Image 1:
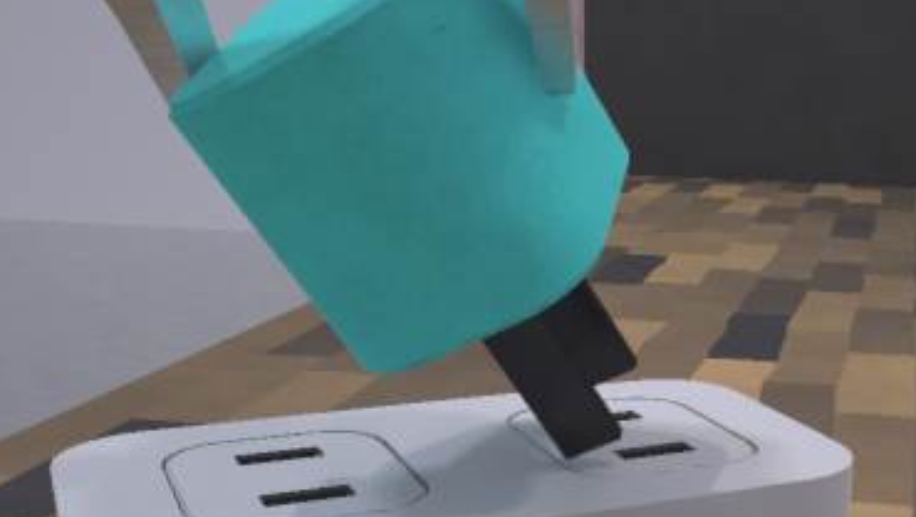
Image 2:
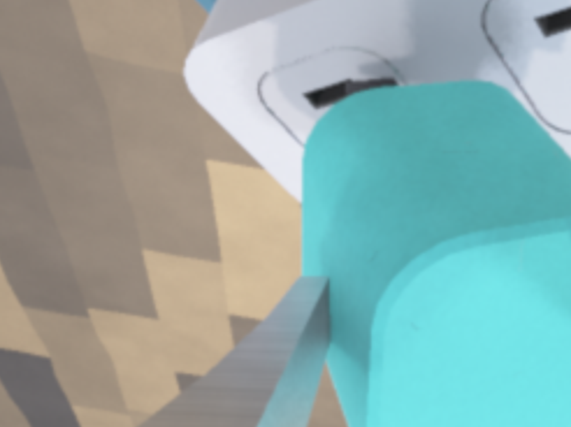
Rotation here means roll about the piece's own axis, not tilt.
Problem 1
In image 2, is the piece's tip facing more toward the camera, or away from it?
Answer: away
